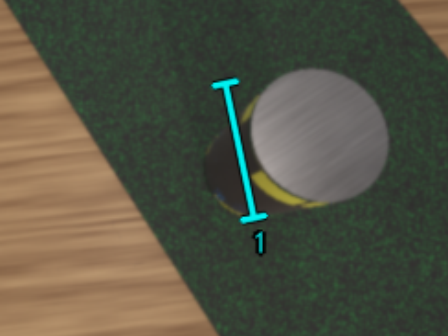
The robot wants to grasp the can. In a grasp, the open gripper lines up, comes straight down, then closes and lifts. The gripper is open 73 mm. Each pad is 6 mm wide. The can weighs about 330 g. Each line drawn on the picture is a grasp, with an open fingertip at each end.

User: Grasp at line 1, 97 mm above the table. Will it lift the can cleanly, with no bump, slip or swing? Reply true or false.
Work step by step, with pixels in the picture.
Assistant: Open fingertips: [225, 83] and [253, 217]
Way in: clear.
The fingers overlap it by 25 mm from their tips.
They meet a corner or a slope.
That's too steep for friction to hold.
Answer: false
